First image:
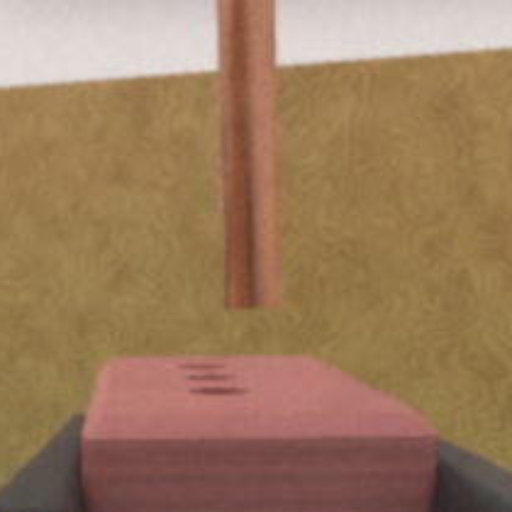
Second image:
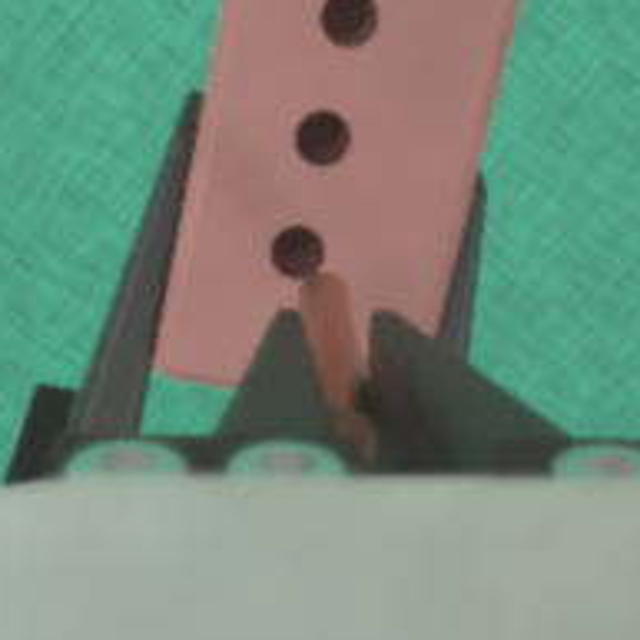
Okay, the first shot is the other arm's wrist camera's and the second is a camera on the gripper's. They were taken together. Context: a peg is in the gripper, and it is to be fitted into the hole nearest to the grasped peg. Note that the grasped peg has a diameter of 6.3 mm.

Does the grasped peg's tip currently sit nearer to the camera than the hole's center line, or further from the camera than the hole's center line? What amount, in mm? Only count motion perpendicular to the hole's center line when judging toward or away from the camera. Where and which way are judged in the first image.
nearer, 2.1 mm

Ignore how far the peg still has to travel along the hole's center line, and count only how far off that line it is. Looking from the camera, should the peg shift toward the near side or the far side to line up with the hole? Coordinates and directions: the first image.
Far side

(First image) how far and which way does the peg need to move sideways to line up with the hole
3.6 mm left

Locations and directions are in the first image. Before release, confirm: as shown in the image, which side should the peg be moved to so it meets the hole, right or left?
Left

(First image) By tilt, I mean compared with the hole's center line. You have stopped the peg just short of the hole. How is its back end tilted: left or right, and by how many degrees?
Left, 2°

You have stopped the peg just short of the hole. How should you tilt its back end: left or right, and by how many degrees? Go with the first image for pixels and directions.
Right, 2°
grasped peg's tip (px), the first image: (251, 308)
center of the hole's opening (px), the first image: (219, 391)
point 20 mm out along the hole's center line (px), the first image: (220, 212)
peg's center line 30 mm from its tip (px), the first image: (246, 21)
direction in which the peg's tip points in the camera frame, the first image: [0.04, 0.98, 0.20]
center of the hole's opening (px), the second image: (297, 252)
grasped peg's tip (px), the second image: (323, 296)
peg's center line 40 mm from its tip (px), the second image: (336, 402)
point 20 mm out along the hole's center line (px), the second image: (304, 295)
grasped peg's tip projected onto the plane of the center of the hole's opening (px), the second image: (319, 276)
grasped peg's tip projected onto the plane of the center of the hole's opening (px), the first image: (250, 393)
